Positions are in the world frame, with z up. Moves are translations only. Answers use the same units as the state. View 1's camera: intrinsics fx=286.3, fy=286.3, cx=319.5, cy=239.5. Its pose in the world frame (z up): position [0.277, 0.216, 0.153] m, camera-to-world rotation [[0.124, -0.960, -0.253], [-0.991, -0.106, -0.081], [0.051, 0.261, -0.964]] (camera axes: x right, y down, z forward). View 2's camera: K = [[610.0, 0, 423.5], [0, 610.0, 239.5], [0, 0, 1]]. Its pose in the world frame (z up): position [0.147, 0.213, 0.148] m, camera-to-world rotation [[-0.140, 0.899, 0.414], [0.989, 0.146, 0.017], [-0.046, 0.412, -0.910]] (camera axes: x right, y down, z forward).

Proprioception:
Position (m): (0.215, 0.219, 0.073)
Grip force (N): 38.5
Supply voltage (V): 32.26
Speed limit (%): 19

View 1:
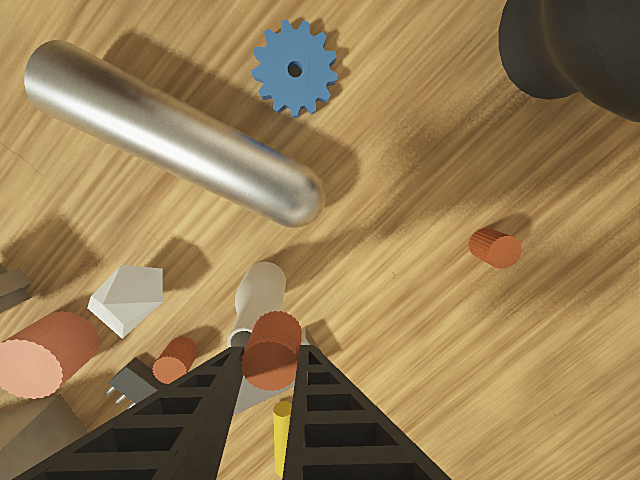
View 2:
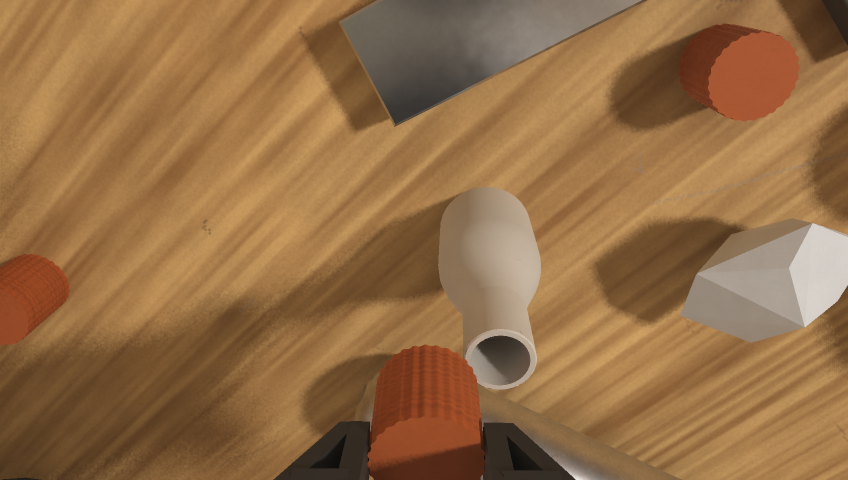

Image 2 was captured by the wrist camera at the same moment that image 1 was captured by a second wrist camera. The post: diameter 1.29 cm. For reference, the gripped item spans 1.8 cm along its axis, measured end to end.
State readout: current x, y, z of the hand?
(0.215, 0.219, 0.073)
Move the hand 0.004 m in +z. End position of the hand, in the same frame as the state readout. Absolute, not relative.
(0.215, 0.219, 0.077)
